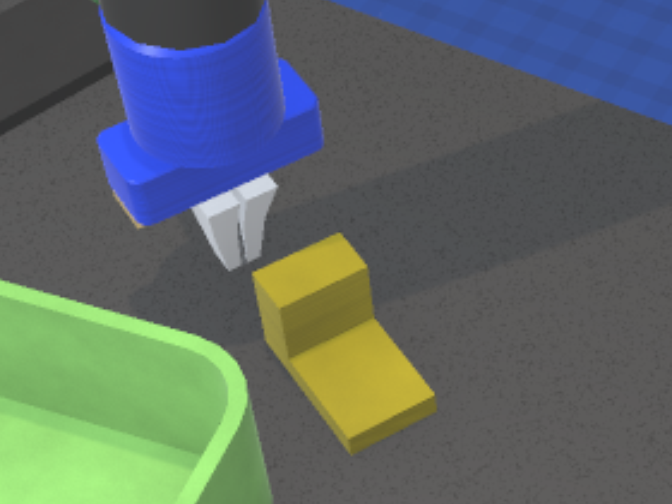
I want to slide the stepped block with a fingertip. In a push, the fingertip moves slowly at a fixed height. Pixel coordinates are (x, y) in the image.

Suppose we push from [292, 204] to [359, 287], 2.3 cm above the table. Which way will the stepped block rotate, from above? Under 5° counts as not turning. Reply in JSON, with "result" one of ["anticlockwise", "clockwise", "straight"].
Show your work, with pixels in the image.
In the image, it goes mostly down.
The center of mass is at [332, 333]. Projected to the push's height, it's at [331, 326].
The push's line passes right of the center of mass.
Pushing down, right of the center of mass, turns it clockwise.
Answer: {"result": "clockwise"}
